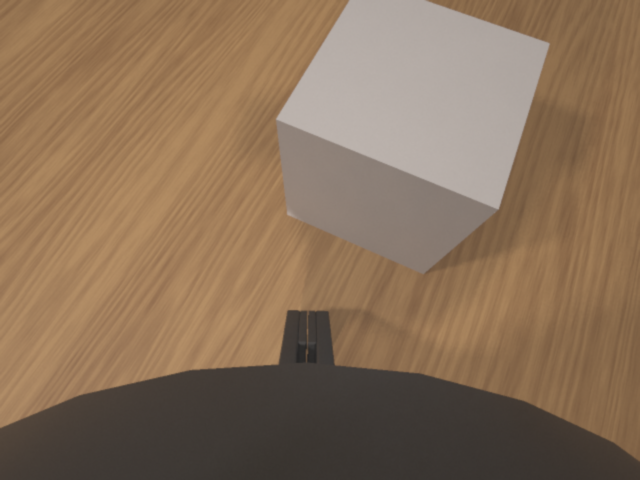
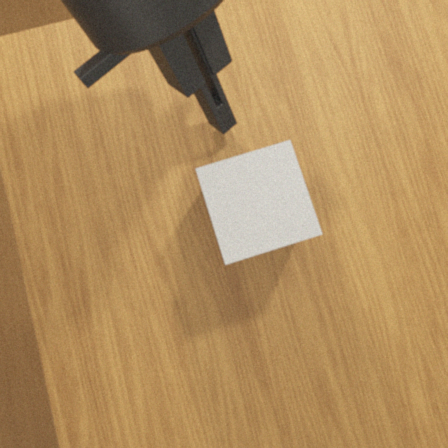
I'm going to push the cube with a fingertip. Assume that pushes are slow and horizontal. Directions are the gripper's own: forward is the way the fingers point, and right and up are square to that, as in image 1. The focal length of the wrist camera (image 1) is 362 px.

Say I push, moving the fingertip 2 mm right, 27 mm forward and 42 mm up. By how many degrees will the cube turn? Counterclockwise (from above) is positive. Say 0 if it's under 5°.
-19

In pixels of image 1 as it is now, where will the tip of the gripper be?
[315, 199]

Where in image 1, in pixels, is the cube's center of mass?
[396, 143]

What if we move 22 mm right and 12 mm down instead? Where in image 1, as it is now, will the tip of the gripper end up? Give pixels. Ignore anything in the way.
[374, 374]

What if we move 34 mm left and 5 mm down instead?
[201, 351]
